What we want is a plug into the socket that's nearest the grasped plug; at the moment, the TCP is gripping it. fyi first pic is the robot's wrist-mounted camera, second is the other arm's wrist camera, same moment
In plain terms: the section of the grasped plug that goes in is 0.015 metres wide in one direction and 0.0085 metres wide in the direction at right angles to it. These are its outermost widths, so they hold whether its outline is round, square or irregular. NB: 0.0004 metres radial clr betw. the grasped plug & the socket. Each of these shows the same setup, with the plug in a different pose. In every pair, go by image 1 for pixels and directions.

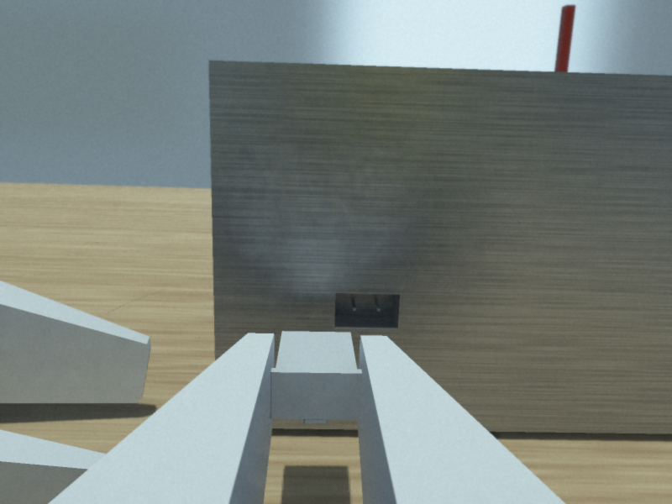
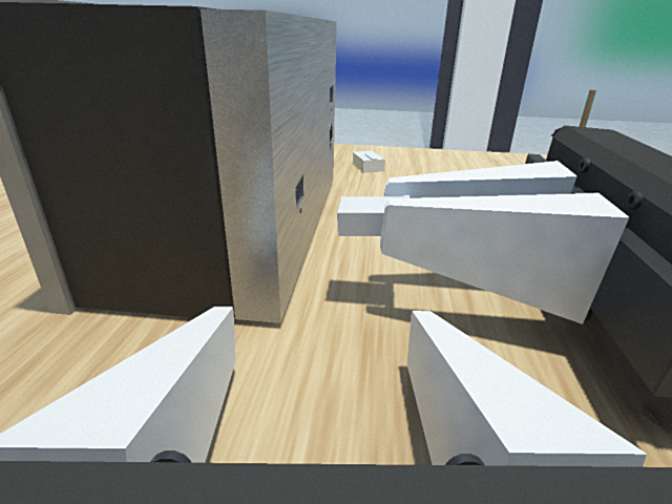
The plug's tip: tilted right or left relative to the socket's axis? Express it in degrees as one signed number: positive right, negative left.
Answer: -1
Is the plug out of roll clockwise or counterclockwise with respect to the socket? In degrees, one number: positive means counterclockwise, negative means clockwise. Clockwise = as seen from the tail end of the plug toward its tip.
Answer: 0
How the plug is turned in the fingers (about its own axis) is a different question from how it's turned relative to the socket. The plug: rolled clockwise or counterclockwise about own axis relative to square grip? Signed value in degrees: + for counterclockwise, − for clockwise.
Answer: 0
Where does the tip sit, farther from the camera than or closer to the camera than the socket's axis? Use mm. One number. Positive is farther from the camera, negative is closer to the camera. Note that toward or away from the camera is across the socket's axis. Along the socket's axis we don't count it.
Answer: 2
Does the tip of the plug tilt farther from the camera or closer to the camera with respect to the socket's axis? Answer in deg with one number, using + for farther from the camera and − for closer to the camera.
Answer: 4
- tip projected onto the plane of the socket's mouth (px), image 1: (316, 322)
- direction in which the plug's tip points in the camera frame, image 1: [-0.03, -0.19, 0.98]
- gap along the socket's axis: 16 mm

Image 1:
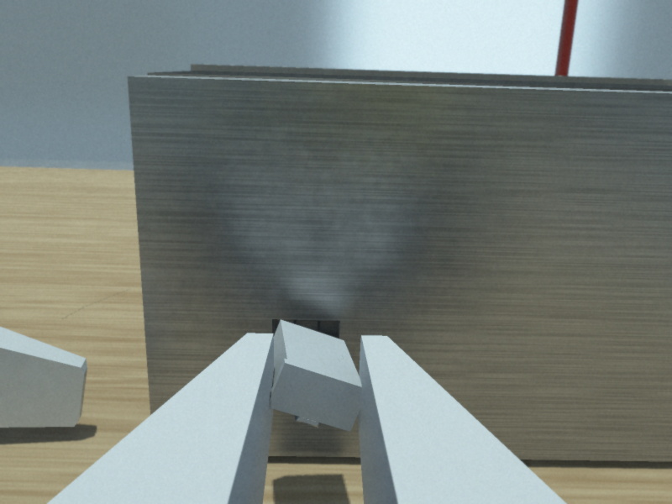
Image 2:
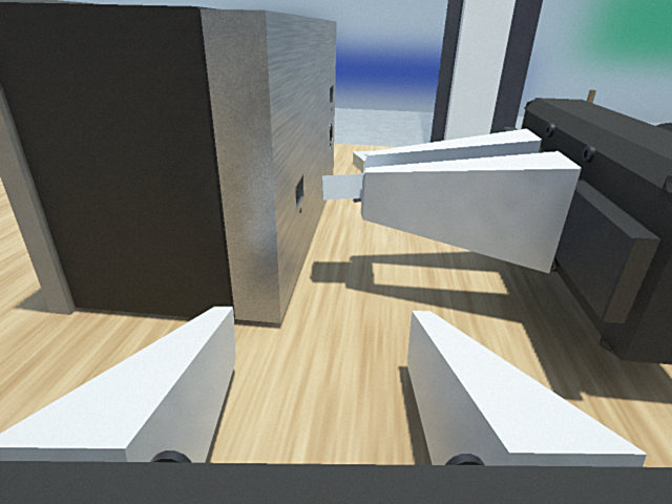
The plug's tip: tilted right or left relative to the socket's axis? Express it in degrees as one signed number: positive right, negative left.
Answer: -7
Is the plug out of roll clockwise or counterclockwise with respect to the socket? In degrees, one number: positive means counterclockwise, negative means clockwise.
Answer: -21
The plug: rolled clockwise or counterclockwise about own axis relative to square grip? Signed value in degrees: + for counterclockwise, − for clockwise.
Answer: -20
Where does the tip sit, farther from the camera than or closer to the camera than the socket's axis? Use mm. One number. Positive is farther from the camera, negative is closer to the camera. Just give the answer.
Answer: -2
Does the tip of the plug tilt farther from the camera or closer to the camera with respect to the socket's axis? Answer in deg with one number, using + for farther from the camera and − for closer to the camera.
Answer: 4
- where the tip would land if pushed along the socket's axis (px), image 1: (306, 330)
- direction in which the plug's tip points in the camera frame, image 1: [-0.15, -0.23, 0.96]
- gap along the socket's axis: 9 mm

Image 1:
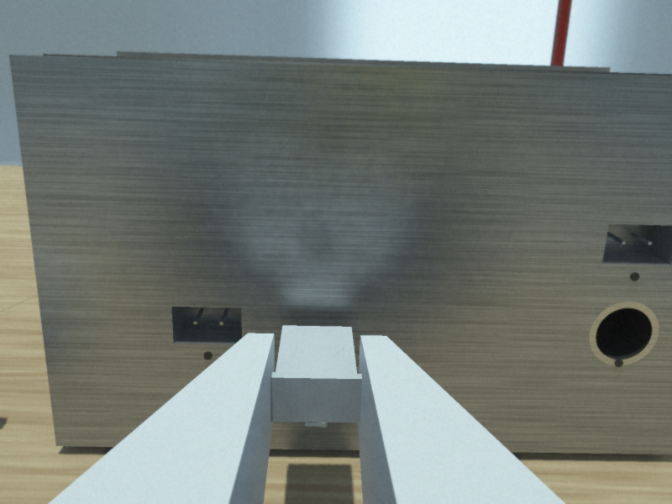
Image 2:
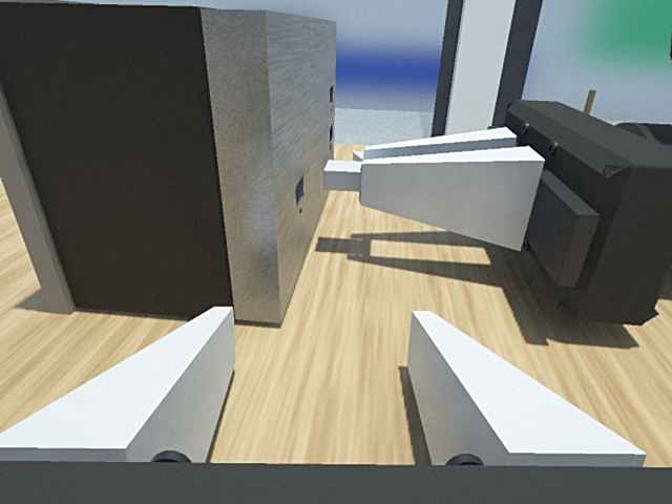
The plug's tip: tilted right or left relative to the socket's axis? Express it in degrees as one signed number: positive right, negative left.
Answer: 0
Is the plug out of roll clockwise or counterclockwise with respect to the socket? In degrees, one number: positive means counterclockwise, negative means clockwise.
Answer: 0
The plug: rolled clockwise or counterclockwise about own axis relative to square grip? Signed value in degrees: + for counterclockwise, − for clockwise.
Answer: 0
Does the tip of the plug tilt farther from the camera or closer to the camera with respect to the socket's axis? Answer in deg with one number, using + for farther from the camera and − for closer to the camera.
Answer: 0
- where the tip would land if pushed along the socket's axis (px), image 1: (317, 330)
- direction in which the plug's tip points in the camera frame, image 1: [-0.02, -0.28, 0.96]
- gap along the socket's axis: 7 mm

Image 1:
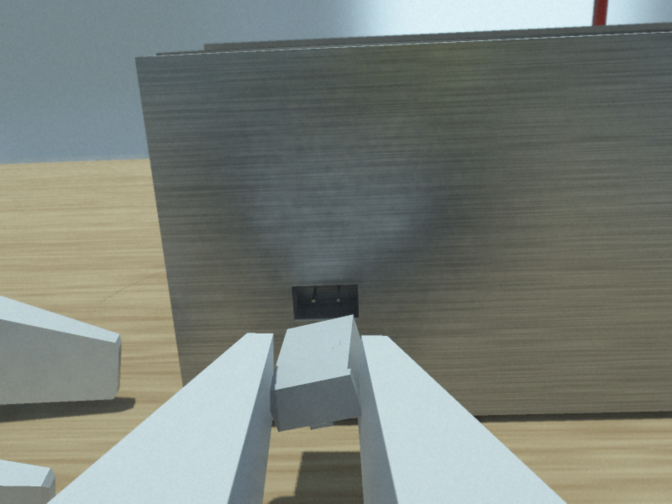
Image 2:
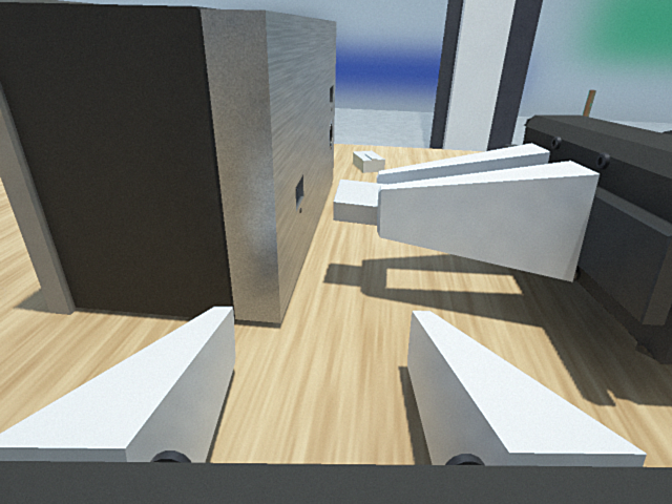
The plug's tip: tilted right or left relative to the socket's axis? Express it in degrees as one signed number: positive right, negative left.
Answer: 3
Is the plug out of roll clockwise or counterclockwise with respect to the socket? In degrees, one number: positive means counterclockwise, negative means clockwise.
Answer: 13
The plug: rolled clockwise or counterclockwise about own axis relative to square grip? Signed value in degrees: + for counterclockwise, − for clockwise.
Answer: 18
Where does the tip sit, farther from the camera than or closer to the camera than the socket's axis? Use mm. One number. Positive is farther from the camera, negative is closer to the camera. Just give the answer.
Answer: 2
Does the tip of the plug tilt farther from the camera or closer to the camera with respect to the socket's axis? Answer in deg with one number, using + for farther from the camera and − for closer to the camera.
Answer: -2
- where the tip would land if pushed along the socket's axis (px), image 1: (327, 311)
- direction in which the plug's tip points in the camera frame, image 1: [0.08, -0.36, 0.93]
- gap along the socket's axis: 14 mm
